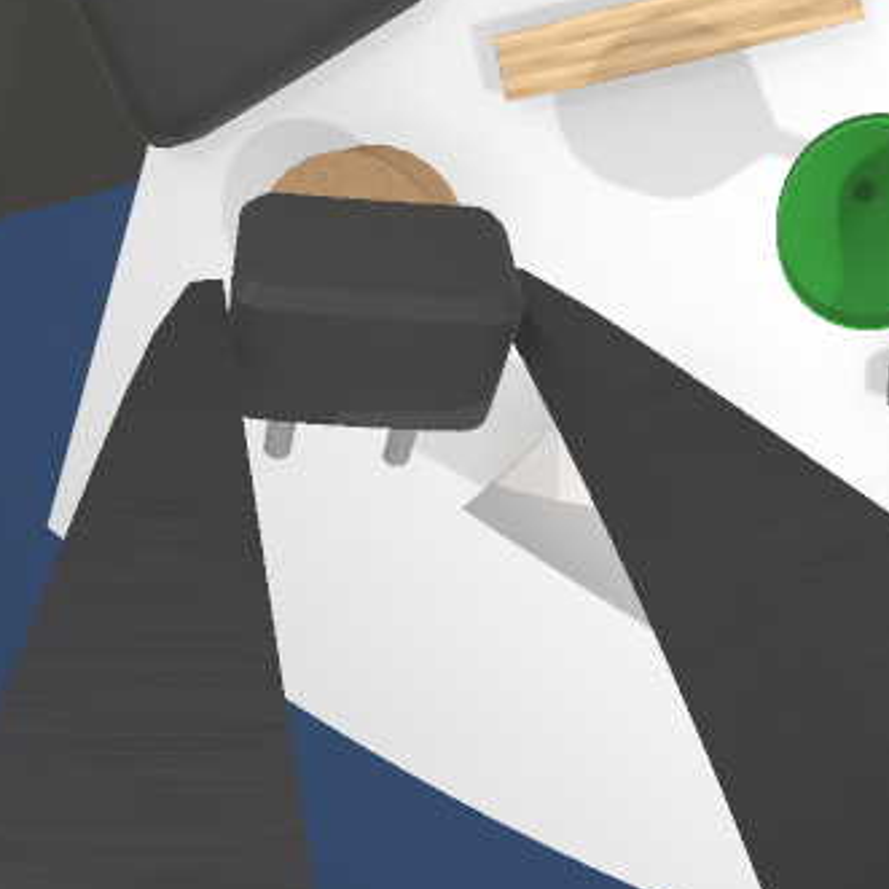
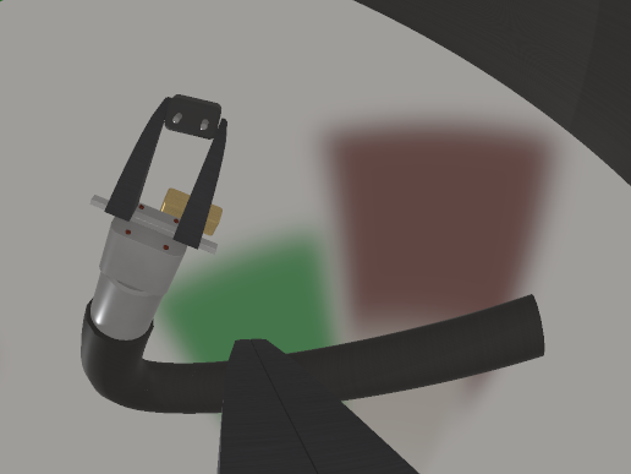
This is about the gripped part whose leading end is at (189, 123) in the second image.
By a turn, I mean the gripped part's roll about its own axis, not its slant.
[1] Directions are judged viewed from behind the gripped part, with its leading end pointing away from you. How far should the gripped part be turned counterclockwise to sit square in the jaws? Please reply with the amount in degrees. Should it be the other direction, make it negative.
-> 8
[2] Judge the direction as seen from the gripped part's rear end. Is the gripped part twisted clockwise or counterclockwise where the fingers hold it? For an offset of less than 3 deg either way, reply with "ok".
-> Clockwise
